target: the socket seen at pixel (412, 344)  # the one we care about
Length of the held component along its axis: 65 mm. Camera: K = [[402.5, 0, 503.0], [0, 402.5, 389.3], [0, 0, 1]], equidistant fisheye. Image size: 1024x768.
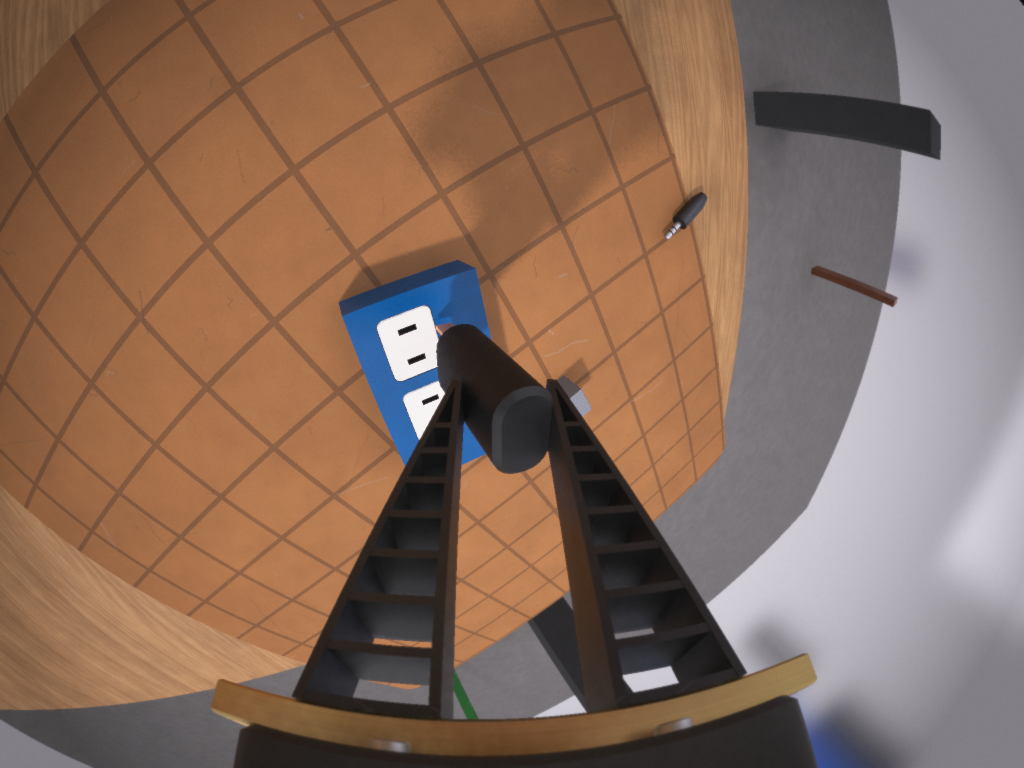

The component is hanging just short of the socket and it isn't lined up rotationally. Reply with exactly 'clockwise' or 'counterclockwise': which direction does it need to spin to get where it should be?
counterclockwise

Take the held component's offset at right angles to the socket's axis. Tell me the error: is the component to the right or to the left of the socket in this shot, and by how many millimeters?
To the right, 11.8 millimeters
